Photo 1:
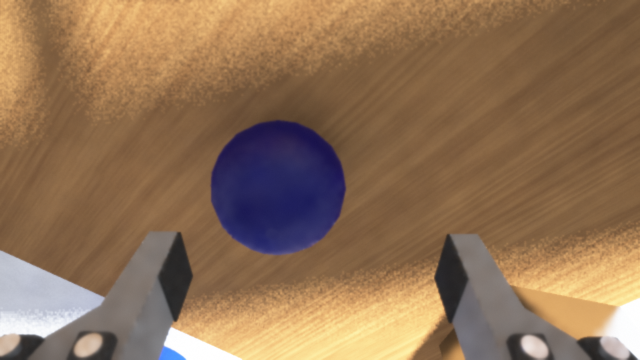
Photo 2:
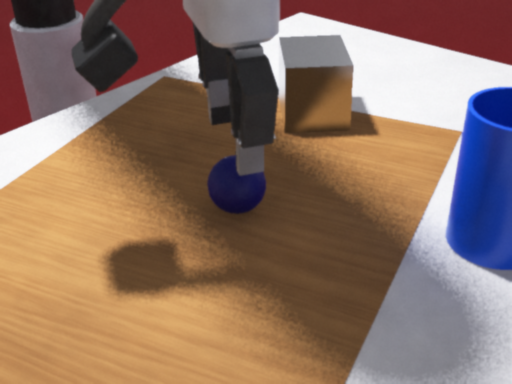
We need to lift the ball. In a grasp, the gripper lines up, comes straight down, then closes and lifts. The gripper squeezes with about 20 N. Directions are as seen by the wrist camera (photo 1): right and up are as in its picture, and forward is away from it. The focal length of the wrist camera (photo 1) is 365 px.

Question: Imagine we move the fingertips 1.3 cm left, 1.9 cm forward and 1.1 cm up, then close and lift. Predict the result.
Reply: It's held firmly, and lifts cleanly.

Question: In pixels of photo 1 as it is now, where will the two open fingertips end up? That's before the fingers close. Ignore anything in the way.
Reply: [169, 208] and [381, 210]

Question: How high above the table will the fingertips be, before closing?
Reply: 2.7 cm
